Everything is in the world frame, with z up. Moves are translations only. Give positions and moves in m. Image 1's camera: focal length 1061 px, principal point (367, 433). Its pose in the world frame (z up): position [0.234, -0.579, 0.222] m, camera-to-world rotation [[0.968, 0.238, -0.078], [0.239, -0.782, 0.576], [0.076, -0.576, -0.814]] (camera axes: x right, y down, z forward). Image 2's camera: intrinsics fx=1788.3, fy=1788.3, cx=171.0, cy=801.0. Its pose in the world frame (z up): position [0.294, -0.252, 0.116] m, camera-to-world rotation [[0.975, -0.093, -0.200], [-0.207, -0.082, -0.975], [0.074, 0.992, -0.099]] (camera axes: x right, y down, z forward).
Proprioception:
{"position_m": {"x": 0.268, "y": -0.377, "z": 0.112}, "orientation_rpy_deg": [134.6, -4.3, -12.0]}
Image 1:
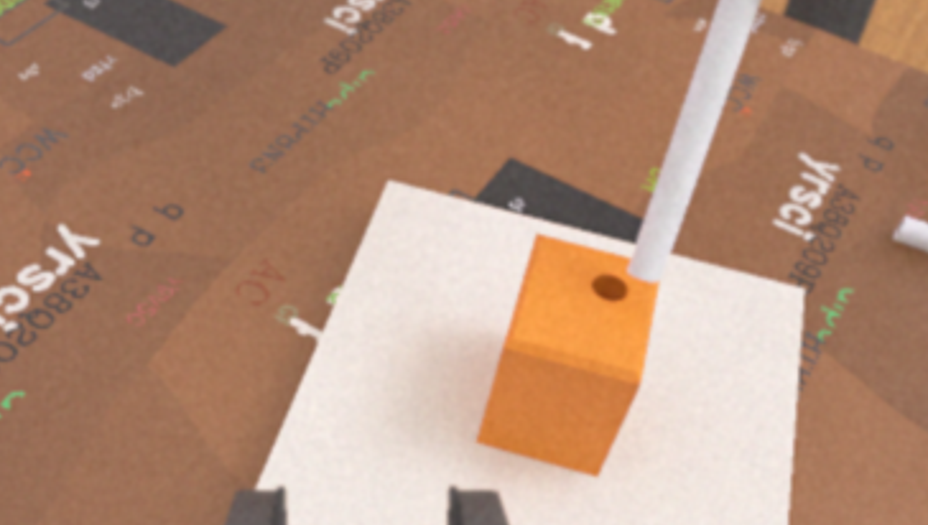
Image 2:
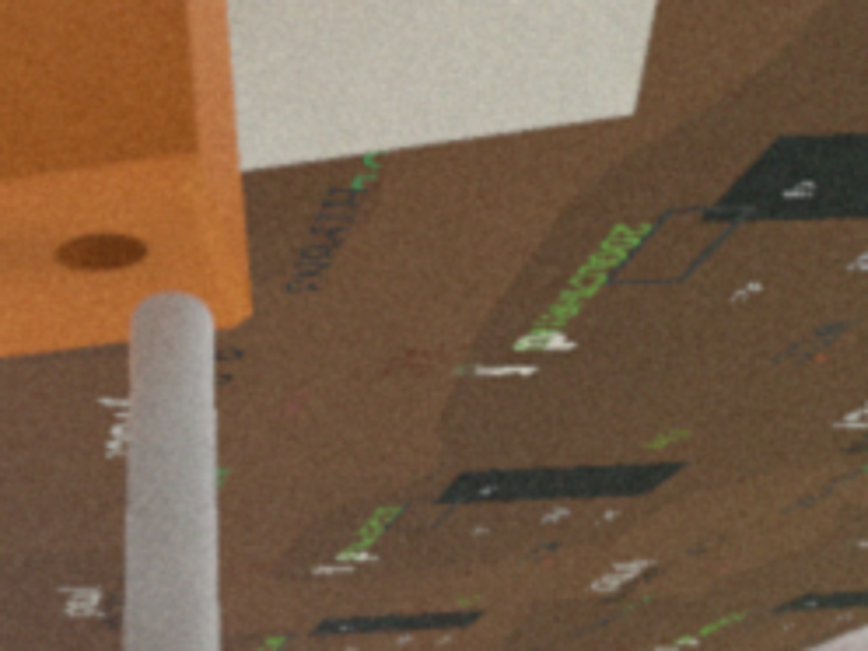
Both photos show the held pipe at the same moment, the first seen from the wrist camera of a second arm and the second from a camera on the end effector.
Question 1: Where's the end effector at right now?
{"x": 0.268, "y": -0.377, "z": 0.112}
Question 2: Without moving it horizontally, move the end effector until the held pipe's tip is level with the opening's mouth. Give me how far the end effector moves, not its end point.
{"x": 0.000, "y": 0.000, "z": -0.007}
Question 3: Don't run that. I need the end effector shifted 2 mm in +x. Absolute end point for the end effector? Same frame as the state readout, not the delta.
{"x": 0.270, "y": -0.377, "z": 0.112}
